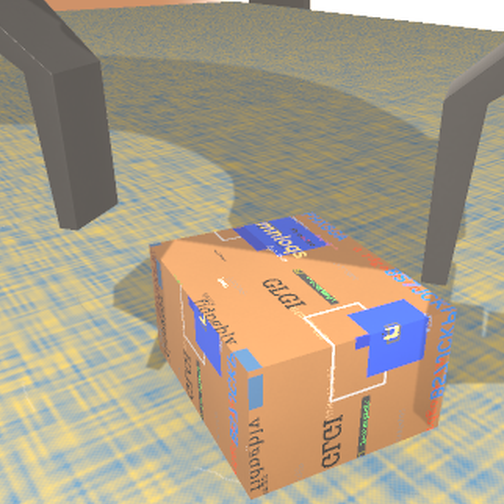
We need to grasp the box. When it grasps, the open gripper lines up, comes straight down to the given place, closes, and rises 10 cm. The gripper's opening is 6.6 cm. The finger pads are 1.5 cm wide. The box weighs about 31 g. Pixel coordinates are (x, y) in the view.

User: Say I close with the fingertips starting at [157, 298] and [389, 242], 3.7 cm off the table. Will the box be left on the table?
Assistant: Yes.
